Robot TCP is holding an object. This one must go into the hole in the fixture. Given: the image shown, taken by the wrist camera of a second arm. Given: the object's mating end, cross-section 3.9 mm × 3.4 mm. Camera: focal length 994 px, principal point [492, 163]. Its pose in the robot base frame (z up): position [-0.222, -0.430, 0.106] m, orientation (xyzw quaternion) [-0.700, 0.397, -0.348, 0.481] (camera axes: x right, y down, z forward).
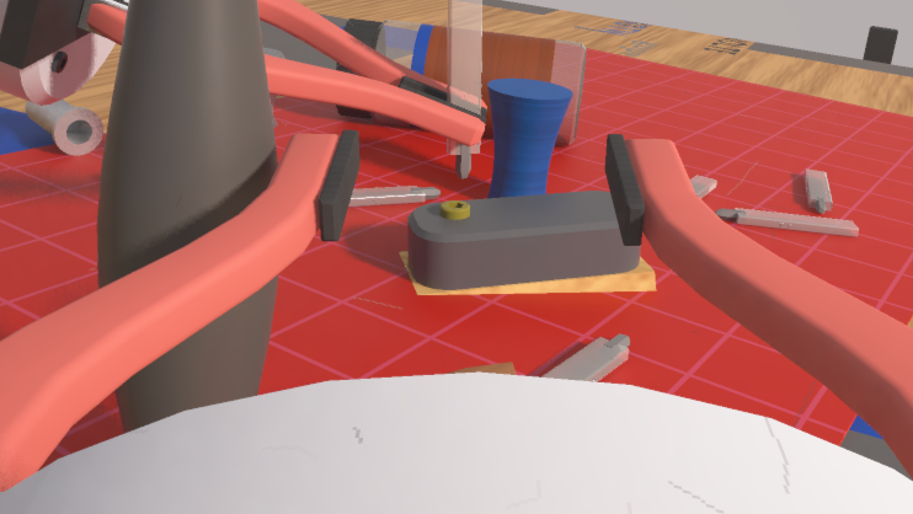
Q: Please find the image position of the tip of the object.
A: [463, 177]
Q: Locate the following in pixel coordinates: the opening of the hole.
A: [455, 205]
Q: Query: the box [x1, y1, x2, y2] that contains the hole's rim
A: [446, 202, 463, 208]
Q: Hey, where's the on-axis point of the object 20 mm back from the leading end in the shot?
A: [464, 99]
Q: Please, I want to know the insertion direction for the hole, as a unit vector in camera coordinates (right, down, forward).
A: [-0.02, 0.95, 0.32]
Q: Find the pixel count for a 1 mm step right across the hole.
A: 3.9
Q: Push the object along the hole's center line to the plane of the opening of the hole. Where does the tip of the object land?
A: [462, 217]
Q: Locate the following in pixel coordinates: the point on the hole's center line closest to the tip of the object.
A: [455, 165]
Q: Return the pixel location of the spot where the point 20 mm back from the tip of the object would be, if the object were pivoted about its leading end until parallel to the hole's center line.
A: [463, 99]
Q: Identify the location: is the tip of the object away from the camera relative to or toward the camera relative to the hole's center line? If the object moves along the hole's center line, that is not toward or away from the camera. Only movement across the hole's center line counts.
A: Toward
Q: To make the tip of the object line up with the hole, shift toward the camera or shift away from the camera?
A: Away
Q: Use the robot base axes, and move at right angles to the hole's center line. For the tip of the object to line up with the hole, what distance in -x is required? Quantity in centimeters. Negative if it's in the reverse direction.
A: -0.7
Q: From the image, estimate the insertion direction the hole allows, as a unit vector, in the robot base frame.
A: [0.06, -0.07, -1.00]
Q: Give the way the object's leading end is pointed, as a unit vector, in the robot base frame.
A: [0.06, -0.06, -1.00]
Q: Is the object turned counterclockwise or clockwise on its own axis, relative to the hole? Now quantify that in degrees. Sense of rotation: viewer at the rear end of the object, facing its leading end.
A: Unclear from this view: somewhere between 11 degrees clockwise and 26 degrees counterclockwise. A closer look or another angle would help.
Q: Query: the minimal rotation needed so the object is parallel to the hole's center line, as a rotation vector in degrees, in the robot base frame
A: [0, 0, 0]
